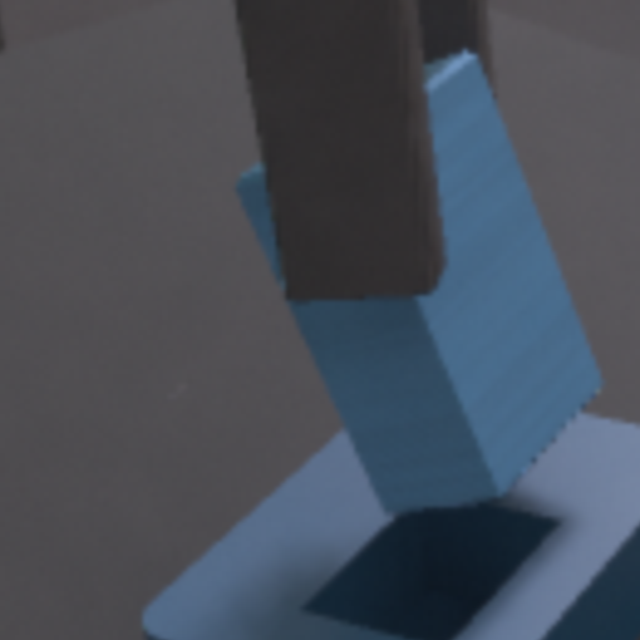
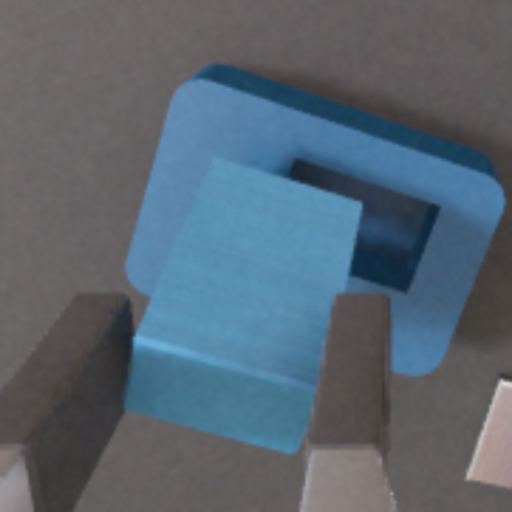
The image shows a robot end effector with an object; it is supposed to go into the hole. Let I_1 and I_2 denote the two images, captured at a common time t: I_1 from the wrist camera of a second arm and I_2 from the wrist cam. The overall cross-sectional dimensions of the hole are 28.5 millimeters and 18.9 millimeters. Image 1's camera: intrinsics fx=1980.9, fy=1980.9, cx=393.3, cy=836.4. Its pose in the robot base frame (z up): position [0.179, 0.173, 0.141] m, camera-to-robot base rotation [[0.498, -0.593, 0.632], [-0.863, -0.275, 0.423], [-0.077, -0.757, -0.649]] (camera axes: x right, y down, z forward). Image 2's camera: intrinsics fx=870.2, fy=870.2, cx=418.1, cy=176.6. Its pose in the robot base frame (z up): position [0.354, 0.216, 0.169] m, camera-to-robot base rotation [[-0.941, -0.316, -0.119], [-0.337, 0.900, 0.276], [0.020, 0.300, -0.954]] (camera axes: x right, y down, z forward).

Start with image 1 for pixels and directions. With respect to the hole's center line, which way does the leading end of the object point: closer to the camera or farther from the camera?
closer
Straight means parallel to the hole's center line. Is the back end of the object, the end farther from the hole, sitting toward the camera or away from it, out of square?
Away from it
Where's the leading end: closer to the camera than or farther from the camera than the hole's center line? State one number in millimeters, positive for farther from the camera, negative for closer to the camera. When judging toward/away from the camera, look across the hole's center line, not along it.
+11.1
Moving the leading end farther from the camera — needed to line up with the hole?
no
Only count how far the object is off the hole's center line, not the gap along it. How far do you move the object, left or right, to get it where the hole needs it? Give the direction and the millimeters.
8.1 mm left
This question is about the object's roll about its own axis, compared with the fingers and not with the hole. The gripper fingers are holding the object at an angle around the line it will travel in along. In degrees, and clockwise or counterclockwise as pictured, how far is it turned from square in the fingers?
19.3 degrees, clockwise
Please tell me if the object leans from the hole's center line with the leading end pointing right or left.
right
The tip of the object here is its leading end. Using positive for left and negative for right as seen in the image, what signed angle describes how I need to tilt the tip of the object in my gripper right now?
18.9°
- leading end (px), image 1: [497, 453]
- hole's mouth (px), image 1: [433, 564]
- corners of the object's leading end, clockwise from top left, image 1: [494, 411], [597, 392], [501, 499], [394, 515]
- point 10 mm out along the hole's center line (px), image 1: [428, 488]
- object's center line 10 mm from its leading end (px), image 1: [464, 376]
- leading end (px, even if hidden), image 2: [278, 211]
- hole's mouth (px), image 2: [352, 227]
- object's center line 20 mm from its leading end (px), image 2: [253, 292]
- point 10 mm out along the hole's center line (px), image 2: [349, 247]
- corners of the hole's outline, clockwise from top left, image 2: [294, 157], [441, 206], [407, 293], [264, 248]
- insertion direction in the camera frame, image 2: [-0.02, -0.30, 0.95]
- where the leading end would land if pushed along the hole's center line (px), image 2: [284, 197]
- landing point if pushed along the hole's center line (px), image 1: [500, 508]
